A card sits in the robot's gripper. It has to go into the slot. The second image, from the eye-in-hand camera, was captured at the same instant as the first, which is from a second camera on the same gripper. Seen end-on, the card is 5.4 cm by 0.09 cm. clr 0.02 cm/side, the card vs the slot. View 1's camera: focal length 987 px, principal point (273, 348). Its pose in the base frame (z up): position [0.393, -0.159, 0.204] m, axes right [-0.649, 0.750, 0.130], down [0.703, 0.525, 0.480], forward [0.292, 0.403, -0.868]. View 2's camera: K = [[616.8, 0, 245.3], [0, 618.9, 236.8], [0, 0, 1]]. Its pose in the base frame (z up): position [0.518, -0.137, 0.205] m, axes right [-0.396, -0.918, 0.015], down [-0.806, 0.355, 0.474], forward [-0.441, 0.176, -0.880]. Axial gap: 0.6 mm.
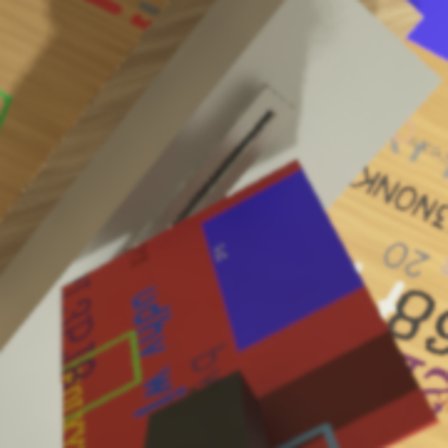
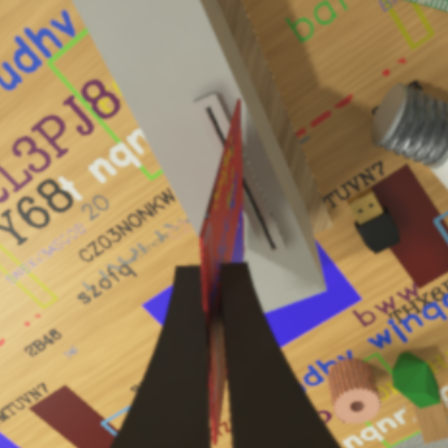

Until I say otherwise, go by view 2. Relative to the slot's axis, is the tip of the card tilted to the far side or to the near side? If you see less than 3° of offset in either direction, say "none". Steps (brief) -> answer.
Tip at (241, 179)
50 mm back along its center line: (226, 260)
If it were straight, that would be at (243, 257)
The difference has a component of 3.0 px to the far side
At about 3.41 px/mm, that's 3.0 / 3.41 = 0.9 mm
Its rear end leans asin(0.9 / 50) = 1° that way, so its tip points to the near side
Answer: none

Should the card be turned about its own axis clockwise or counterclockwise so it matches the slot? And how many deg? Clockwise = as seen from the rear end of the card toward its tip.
counterclockwise, 22°

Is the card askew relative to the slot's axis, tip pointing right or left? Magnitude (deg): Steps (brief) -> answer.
Tip at (241, 179)
50 mm back along its center line: (226, 260)
If it were straight, that would be at (243, 257)
The difference has a component of 17.1 px left
At about 3.93 px/mm, that's 17.1 / 3.93 = 4.4 mm
Its rear end leans asin(4.4 / 50) = 5° that way, so its tip points right
Answer: right, 5°

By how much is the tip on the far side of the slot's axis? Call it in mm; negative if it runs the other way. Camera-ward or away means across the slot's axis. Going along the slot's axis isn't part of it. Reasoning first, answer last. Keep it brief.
View 2: tip at (241, 179), slot at (243, 182)
View 1: tip at (178, 224), slot at (182, 218)
Let g be the gap along the axis, d the offset away from view 2's camera, and s the offset to the right in view 2
s ≈ -0.6 mm
In view 2 it looks -1.0 mm out along the axis: 0.4 g + 0.92 d = -1.0
In view 1 it looks 1.2 mm out along the axis: 0.37 g - 0.35 d - 0.86 s = 1.2
Solving: g = 0.6 mm, d = -1.3 mm
Answer: -1.3
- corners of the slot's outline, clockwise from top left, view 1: (265, 114), (270, 118), (106, 313), (101, 310)
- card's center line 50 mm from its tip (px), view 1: (211, 362)
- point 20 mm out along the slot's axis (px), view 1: (187, 258)
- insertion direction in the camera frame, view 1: [-0.13, -0.48, 0.87]
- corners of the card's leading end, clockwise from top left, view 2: (237, 102), (240, 102), (244, 247), (242, 247)
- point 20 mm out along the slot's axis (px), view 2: (244, 209)
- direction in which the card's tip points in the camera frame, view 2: [0.07, -0.49, 0.87]
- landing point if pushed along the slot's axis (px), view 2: (241, 179)
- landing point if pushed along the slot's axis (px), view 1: (178, 223)
